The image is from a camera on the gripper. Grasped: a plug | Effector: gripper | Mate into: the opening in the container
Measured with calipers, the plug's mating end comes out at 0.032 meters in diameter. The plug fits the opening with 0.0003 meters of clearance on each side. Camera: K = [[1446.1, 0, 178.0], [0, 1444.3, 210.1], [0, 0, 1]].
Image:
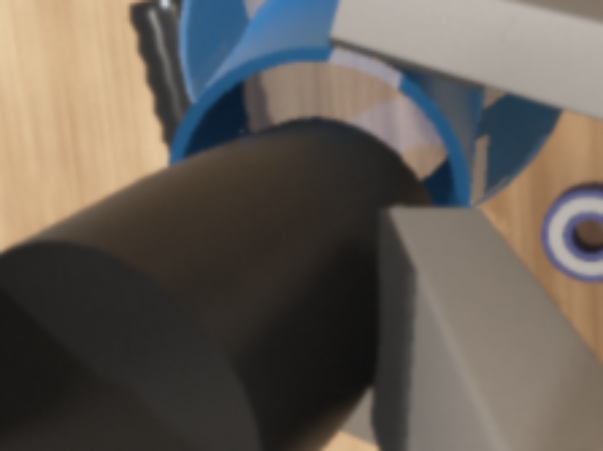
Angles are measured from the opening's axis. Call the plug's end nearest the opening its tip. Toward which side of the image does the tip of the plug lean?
Right
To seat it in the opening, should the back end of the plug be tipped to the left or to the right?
right
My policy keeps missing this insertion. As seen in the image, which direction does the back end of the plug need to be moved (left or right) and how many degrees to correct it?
Right, 18 degrees
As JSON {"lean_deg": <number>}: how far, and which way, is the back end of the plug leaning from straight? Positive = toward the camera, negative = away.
{"lean_deg": -10}
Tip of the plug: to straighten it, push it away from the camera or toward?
Away
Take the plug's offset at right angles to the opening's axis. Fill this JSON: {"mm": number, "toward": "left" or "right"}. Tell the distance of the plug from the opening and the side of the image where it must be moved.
{"mm": 3.0, "toward": "left"}
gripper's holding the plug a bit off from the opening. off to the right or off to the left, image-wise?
to the right
